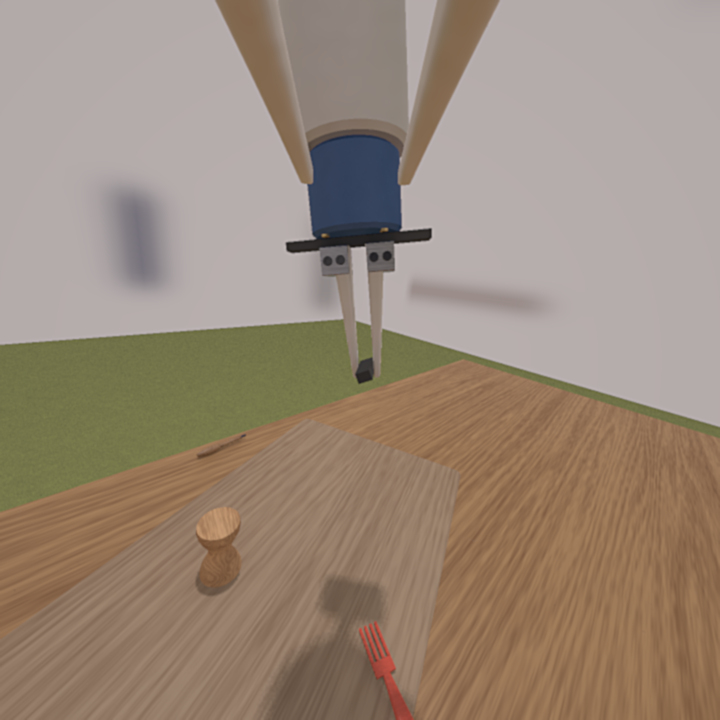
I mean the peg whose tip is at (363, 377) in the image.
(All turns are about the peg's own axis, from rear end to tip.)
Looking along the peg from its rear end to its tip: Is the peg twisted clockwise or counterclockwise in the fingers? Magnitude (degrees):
Clockwise, 15 degrees
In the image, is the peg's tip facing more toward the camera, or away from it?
Toward
